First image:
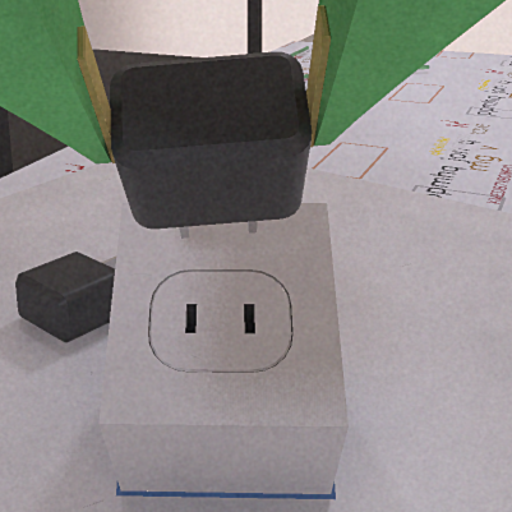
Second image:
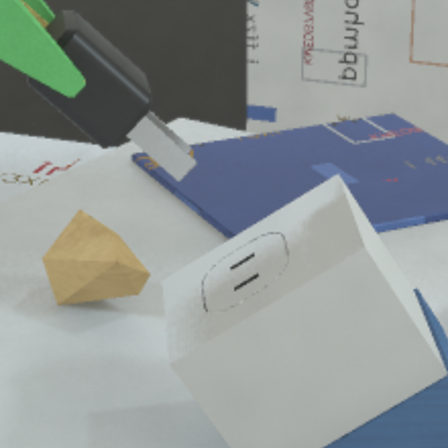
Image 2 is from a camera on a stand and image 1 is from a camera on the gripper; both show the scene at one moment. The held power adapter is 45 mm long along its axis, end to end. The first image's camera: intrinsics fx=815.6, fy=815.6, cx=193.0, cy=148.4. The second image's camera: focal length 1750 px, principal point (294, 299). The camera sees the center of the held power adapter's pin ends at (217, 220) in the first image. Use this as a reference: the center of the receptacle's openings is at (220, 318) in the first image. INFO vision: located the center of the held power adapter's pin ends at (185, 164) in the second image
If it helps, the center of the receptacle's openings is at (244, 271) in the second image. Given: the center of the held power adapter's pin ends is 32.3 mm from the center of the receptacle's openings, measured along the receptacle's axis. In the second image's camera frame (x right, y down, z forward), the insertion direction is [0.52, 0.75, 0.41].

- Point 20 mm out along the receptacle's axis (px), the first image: (218, 269)
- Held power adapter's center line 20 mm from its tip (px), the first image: (214, 176)
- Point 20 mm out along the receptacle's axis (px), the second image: (201, 210)
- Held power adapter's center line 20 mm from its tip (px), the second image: (124, 111)
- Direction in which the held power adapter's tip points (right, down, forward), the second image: [0.71, 0.61, 0.35]
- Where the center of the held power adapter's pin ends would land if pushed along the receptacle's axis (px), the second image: (254, 265)
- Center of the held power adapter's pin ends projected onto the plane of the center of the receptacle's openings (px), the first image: (220, 305)
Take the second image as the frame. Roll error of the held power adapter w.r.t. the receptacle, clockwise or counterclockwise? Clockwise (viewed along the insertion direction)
Counterclockwise
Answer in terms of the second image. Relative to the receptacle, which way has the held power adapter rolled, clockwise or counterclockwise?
Counterclockwise
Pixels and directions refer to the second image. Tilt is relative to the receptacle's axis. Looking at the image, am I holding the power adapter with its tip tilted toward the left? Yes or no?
No
